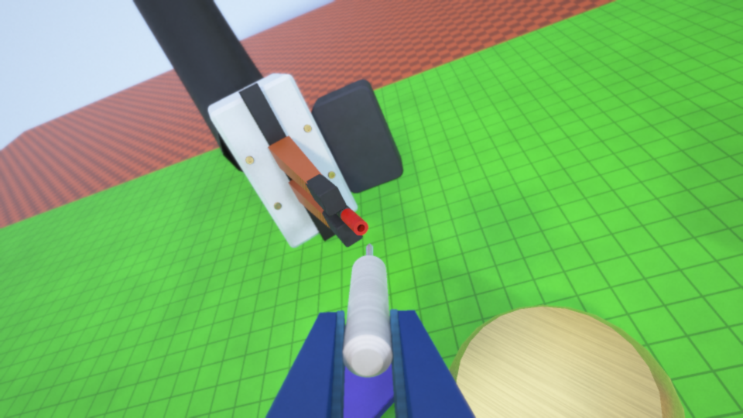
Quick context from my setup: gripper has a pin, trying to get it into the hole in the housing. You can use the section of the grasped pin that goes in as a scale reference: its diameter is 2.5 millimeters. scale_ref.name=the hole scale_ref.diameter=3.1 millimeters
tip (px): (369, 243)
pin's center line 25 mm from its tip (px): (369, 273)
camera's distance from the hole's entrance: 15.7 cm
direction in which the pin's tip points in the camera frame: [0.00, -0.29, 0.96]
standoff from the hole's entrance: 9 mm
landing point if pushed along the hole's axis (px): (360, 234)

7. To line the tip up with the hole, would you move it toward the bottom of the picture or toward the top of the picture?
up

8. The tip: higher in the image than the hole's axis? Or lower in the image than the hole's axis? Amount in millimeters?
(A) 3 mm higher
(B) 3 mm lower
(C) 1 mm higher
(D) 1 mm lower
B

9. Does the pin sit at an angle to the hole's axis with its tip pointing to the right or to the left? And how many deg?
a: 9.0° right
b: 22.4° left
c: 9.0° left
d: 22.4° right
d
